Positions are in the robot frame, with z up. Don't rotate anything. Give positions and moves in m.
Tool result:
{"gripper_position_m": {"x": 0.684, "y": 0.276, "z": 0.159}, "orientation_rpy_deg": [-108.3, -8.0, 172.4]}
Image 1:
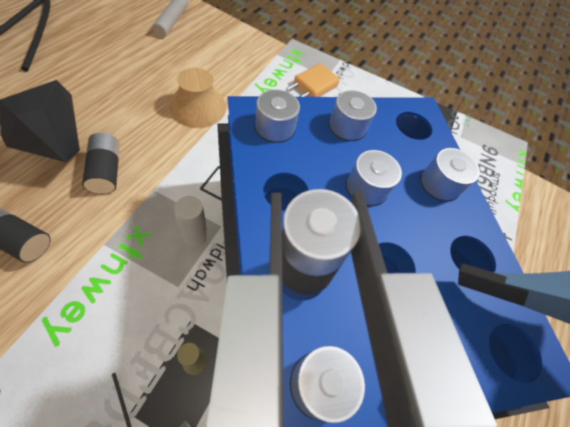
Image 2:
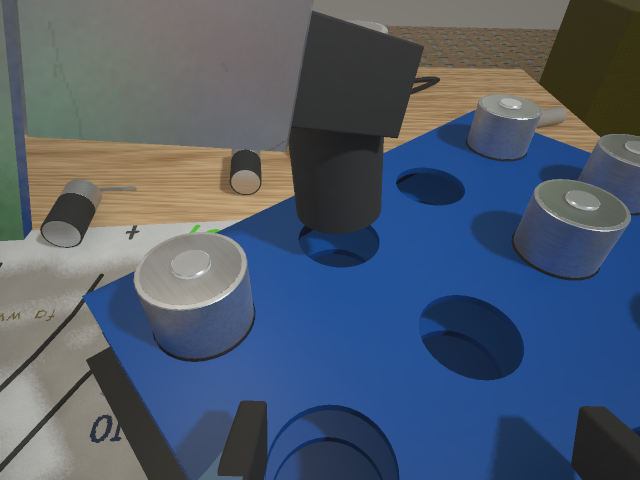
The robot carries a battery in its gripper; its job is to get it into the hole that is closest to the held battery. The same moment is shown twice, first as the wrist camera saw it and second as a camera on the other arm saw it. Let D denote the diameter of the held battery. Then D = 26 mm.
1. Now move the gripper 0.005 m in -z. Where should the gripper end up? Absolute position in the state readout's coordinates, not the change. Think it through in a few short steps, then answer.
Now at {"x": 0.684, "y": 0.276, "z": 0.159}
Move by {"x": 0.000, "y": 0.000, "z": -0.005}
x: 0.684 + 0.000 = 0.684
y: 0.276 + 0.000 = 0.276
z: 0.159 - 0.005 = 0.154
So: {"x": 0.684, "y": 0.276, "z": 0.154}

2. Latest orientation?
[-108.3, -8.0, 172.4]
